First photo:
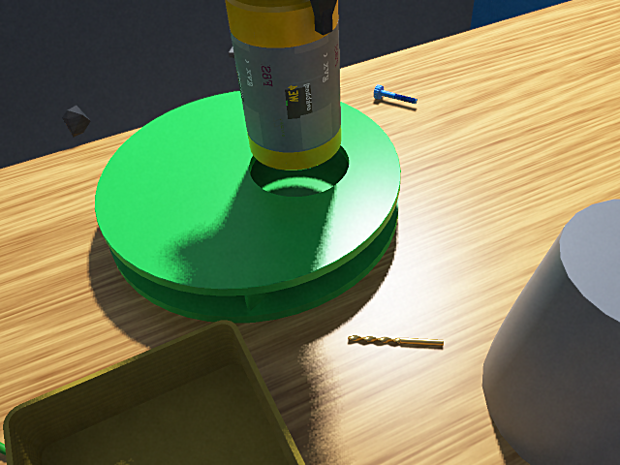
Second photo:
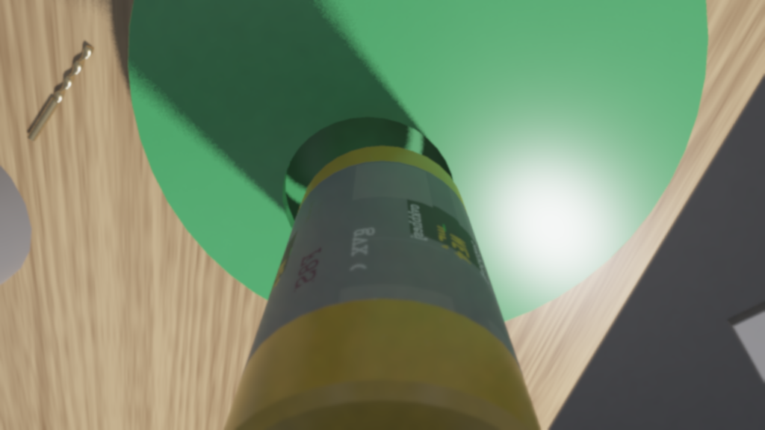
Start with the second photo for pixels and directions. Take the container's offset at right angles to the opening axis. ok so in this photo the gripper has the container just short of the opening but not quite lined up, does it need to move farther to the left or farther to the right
farther to the left
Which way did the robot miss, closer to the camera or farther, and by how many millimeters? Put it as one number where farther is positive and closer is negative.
+2 mm
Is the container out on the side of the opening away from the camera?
Yes
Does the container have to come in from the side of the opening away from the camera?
Yes
